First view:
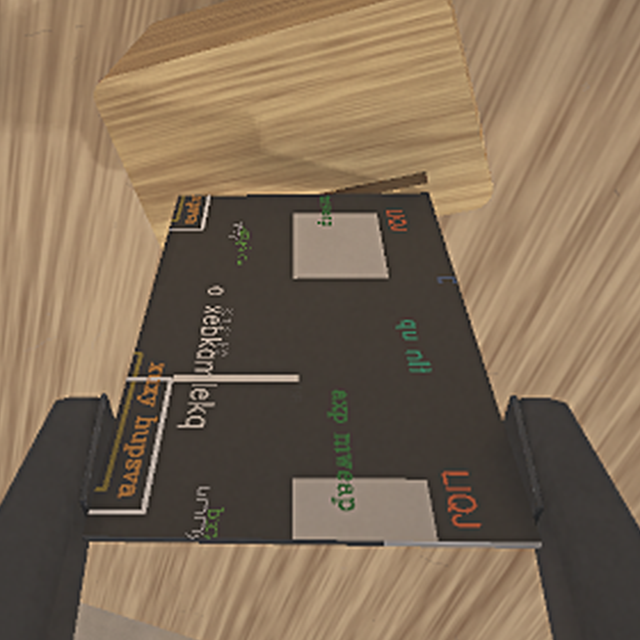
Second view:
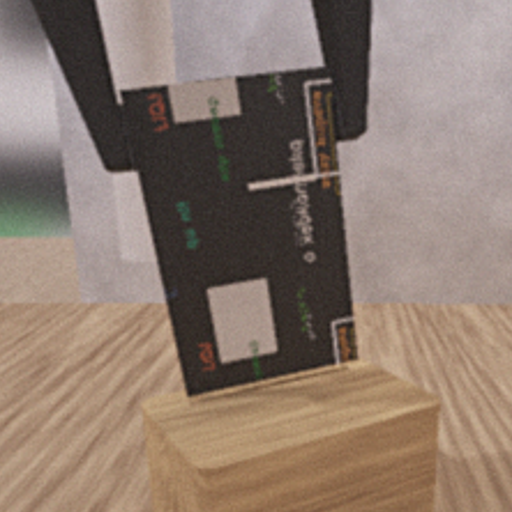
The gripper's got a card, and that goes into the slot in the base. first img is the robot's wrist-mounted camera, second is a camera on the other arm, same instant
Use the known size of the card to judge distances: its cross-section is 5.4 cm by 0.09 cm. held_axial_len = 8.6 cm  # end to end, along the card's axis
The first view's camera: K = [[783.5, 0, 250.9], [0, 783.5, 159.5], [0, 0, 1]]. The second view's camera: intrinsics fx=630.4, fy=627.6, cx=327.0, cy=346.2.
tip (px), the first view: (302, 195)
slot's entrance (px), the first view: (301, 203)
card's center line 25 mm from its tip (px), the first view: (303, 259)
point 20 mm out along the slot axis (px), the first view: (289, 255)
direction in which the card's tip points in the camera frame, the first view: [0.05, -0.44, 0.90]
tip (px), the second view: (275, 378)
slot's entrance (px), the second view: (274, 383)
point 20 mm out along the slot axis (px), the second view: (273, 323)
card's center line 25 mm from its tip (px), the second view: (262, 301)
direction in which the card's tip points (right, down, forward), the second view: [0.11, 0.92, 0.38]
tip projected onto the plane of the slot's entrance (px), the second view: (275, 388)
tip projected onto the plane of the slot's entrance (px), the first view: (304, 187)
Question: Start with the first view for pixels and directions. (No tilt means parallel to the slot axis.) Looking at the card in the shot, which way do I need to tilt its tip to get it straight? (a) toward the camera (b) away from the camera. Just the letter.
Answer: a
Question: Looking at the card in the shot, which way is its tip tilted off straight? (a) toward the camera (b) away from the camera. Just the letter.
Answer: b
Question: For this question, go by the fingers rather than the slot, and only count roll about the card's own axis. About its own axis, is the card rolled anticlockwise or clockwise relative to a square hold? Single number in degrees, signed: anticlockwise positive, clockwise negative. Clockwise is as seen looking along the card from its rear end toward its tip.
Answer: 0
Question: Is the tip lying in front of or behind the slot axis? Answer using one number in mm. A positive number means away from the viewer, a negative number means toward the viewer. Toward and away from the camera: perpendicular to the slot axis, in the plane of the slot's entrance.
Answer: -4.3
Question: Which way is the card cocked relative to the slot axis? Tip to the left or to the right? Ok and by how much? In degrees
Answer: 7° left
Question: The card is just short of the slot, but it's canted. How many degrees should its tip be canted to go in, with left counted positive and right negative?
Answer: -7°
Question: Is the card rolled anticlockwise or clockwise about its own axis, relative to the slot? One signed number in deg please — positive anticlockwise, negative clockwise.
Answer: -16
